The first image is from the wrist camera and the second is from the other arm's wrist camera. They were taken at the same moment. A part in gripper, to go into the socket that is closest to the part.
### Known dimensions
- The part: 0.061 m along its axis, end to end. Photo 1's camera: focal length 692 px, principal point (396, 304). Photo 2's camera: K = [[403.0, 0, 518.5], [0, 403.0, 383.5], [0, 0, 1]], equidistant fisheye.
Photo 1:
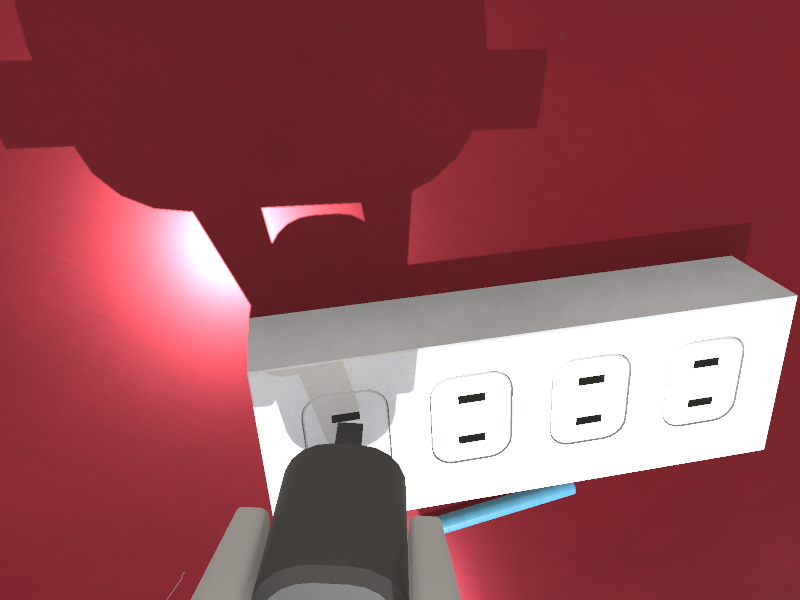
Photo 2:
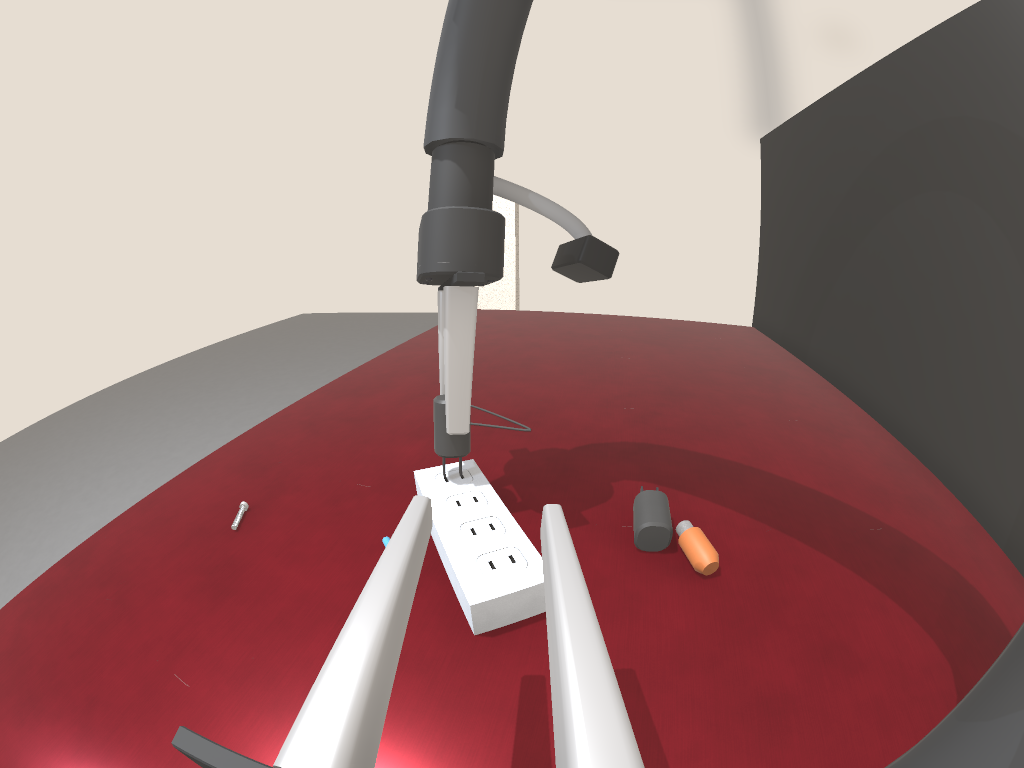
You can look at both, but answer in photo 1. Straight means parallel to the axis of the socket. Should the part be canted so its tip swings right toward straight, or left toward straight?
Left
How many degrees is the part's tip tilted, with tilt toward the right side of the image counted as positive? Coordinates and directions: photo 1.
9°
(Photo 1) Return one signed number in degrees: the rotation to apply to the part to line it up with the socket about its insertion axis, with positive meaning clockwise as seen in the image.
-8
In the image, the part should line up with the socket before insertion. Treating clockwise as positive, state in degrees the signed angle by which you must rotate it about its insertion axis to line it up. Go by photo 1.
-8°
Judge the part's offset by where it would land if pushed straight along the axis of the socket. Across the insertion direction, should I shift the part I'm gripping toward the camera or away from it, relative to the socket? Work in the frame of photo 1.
I should shift it toward the camera.
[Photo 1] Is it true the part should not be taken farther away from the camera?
Yes
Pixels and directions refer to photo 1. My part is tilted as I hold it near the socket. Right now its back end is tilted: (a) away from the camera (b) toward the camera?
b
